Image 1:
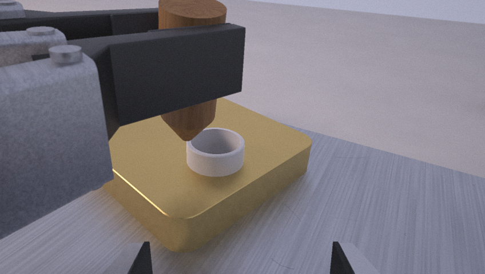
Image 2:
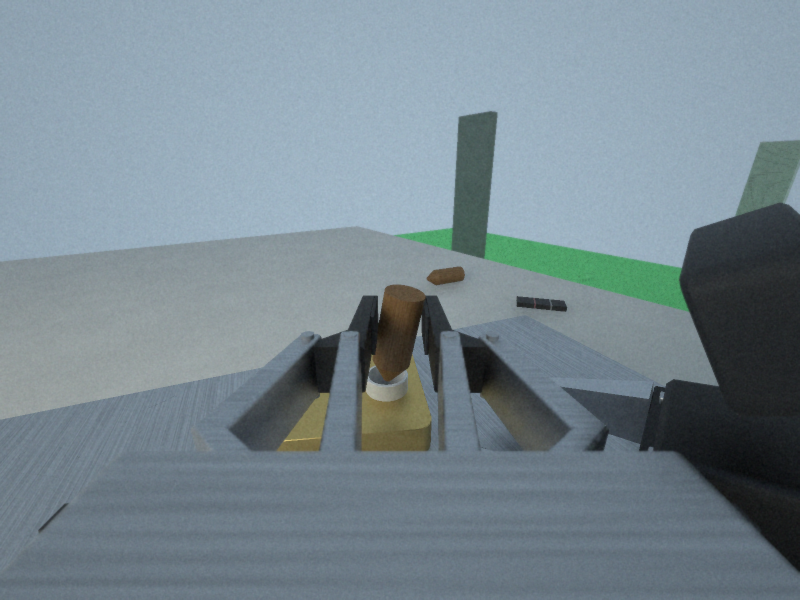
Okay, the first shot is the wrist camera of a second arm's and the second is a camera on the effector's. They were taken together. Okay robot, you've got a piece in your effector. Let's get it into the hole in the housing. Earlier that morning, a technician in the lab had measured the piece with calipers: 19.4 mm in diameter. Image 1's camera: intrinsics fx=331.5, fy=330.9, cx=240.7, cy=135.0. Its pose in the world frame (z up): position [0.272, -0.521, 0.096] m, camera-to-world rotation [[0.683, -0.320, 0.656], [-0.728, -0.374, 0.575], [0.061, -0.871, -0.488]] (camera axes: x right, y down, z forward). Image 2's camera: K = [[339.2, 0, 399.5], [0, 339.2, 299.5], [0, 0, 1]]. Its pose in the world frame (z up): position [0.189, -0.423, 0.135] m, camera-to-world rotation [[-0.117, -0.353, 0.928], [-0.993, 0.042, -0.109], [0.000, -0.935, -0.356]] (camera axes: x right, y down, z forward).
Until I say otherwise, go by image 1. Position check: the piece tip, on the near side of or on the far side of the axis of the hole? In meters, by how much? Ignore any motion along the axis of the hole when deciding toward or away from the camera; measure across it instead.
near side, 0.0091 m
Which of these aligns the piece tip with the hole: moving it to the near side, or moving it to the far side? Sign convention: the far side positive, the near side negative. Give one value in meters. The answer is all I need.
+0.0091
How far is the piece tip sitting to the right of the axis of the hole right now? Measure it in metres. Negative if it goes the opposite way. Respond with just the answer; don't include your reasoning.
-0.0115
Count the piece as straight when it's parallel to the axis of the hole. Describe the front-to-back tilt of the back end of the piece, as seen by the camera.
Leaning toward the camera
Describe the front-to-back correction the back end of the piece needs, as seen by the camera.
Leaning away from the camera
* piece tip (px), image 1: (186, 137)
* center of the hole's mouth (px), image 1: (215, 140)
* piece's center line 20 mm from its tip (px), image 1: (188, 93)
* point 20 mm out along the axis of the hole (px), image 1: (217, 96)
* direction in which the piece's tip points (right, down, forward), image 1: [-0.14, 0.77, 0.63]
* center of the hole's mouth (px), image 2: (386, 374)
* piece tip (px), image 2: (387, 378)
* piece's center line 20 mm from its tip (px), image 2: (394, 346)
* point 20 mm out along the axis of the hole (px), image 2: (386, 342)
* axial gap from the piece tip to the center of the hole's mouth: 0.0067 m
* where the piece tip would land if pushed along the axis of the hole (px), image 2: (387, 389)
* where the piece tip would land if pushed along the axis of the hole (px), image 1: (187, 152)
